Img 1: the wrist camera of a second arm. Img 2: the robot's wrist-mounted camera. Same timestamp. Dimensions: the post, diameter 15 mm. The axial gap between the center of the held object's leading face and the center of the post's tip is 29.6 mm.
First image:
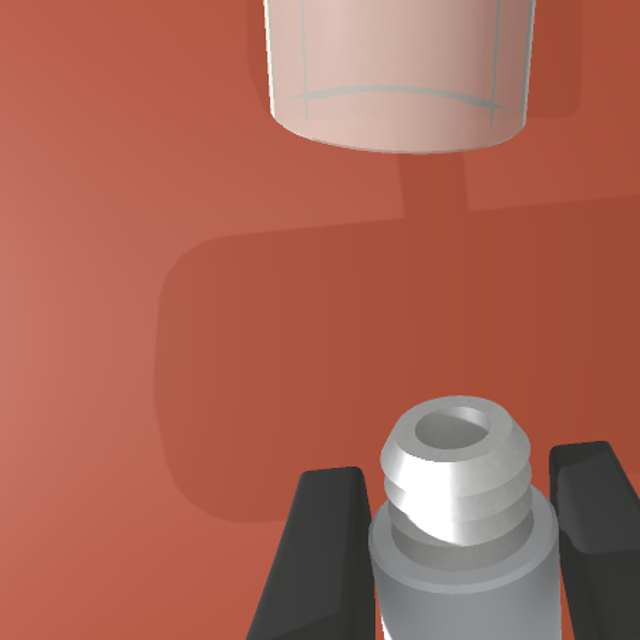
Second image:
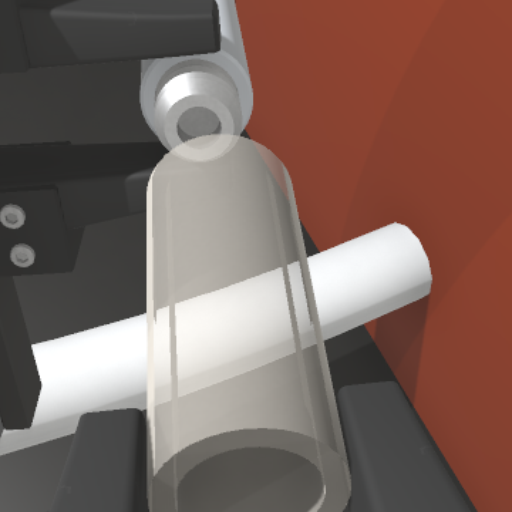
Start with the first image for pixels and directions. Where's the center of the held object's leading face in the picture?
(399,115)
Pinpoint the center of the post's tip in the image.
(453,427)
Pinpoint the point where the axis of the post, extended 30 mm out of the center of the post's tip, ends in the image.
(421,117)
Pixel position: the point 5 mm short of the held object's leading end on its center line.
(400,52)
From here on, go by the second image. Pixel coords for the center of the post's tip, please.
(199,128)
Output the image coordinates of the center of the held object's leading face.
(220,197)
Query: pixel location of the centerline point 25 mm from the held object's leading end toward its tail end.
(232,312)
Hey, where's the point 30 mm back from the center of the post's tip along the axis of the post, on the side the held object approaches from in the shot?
(205,211)
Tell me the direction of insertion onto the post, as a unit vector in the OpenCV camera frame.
[-0.12, -0.60, 0.79]
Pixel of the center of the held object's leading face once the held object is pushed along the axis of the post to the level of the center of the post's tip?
(212,116)
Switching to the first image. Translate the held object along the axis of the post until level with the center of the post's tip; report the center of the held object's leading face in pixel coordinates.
(434,416)
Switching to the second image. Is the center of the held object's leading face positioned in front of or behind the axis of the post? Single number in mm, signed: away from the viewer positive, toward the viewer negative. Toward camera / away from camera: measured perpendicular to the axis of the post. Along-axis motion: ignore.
-1.8
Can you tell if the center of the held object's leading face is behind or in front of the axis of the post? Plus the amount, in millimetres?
1.8 mm in front
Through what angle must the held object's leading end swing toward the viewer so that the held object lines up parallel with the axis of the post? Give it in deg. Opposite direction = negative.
-7
